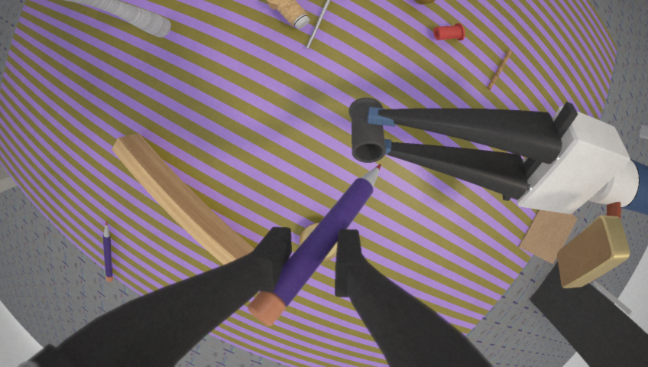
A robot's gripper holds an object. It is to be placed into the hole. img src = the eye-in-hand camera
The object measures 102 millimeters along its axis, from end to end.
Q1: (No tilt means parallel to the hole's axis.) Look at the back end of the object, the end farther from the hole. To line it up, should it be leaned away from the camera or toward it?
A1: Away
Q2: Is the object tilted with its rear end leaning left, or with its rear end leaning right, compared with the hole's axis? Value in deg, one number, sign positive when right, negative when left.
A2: -26
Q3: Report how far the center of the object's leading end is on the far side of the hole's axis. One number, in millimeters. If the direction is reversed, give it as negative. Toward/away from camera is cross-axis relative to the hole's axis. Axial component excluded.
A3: 6.9
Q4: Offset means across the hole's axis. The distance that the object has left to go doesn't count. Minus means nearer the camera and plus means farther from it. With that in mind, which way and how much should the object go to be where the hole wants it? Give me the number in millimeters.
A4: -6.9 mm
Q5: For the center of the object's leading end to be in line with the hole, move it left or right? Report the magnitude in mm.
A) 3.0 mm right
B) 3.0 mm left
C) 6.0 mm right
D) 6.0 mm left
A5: D
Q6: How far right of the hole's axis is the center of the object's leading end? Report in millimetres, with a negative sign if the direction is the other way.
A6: 6.0
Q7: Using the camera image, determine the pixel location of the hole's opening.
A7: (368, 153)
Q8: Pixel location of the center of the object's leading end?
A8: (380, 164)
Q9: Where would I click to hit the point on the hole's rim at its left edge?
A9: (355, 154)
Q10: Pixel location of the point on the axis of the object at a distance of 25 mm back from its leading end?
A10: (360, 190)
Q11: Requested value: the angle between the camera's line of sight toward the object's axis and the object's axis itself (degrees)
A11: 41°
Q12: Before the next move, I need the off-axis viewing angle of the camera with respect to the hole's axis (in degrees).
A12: 52°
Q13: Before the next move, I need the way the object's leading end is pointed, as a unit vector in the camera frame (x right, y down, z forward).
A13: [0.54, -0.57, 0.62]
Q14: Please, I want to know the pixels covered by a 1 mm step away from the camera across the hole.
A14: 1.1
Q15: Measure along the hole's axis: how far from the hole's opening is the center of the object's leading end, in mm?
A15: 3.4 mm
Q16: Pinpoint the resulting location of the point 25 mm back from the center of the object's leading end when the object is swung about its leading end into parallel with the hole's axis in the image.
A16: (383, 204)
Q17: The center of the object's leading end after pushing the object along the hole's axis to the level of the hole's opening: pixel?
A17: (379, 159)
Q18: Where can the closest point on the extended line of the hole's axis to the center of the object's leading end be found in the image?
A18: (369, 158)
